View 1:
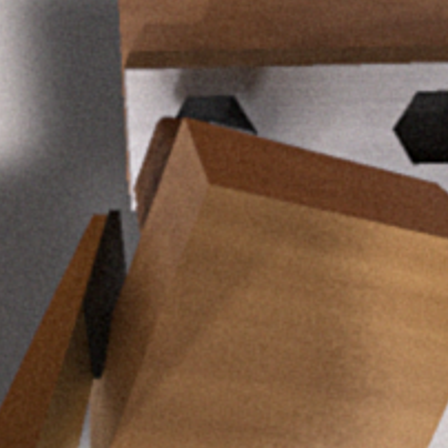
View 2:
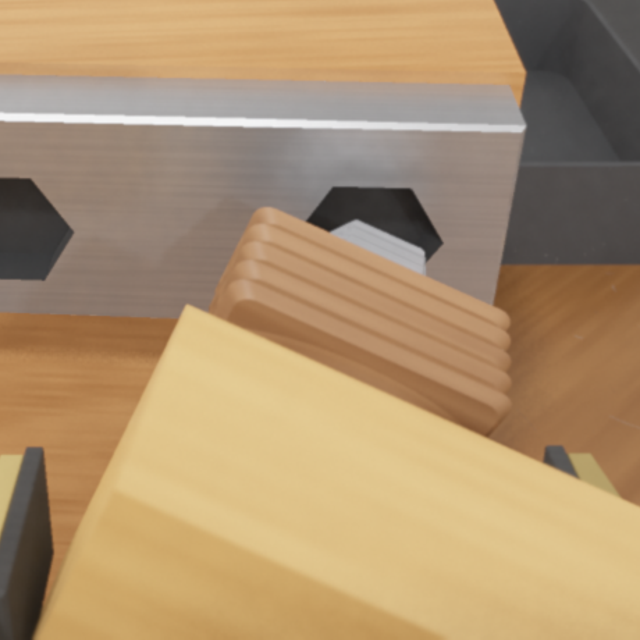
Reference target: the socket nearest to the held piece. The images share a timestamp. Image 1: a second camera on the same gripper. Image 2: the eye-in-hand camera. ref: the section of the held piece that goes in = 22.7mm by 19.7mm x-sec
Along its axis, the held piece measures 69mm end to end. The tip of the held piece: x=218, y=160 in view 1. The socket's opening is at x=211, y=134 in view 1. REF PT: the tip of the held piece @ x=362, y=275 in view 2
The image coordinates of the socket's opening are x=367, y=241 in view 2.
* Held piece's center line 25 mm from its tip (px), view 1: x=241, y=212
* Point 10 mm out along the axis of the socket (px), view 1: x=211, y=150
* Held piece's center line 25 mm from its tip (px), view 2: x=342, y=394
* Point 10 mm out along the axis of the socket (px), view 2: x=371, y=280
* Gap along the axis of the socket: 11.4 mm
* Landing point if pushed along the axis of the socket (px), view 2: x=358, y=231
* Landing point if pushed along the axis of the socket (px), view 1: x=217, y=140

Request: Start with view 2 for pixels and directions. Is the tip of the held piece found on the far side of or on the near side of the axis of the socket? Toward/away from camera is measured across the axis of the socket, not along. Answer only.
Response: Near side

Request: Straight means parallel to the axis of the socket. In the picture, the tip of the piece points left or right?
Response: right

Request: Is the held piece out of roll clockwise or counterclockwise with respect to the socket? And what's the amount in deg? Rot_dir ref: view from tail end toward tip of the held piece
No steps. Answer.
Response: 21° clockwise

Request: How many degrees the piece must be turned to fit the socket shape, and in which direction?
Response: 21° counterclockwise

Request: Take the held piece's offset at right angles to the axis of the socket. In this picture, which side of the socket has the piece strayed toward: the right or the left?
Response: It has strayed toward the left.

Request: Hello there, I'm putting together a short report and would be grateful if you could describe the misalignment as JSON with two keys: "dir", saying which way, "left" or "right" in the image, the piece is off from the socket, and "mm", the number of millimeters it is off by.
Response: {"dir": "left", "mm": 1.4}
